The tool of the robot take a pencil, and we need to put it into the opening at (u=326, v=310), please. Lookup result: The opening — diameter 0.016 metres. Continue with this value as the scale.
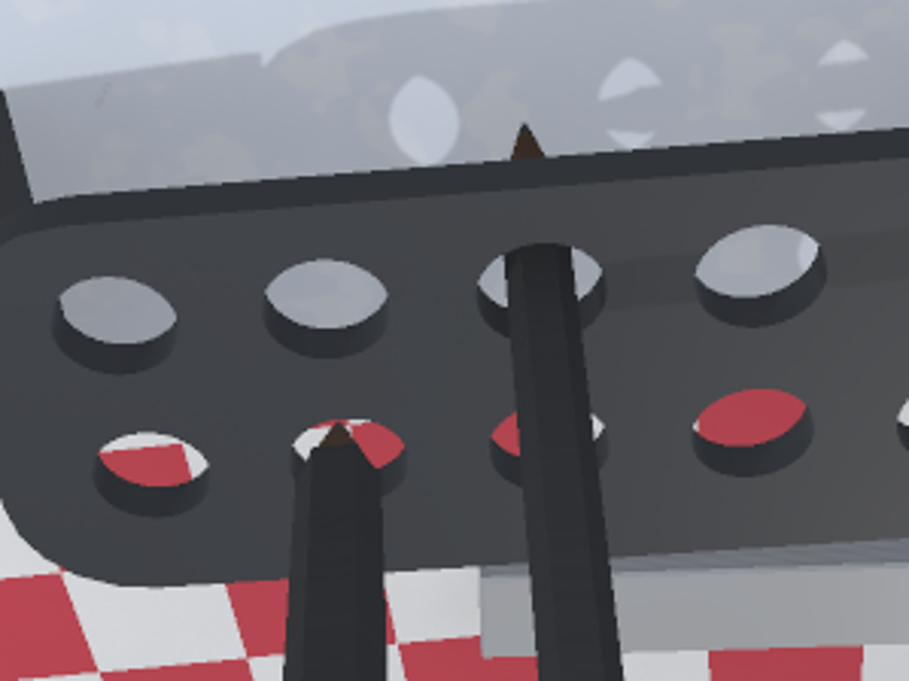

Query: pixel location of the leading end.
(338, 424)
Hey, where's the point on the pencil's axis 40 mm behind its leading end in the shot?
(336, 609)
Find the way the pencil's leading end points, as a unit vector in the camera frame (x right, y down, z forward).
[0.00, -0.38, 0.92]
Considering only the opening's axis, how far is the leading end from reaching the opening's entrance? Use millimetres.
35 mm
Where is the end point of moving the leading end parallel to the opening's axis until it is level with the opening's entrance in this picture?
(342, 216)
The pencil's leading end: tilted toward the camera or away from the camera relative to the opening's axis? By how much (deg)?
away, 21°
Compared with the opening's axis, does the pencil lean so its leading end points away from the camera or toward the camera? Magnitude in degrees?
away, 21°
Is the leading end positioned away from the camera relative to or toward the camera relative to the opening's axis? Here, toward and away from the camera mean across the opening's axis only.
toward
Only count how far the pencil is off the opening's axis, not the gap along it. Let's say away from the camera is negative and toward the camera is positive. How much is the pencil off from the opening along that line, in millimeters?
+15 mm
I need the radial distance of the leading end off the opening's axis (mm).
15 mm
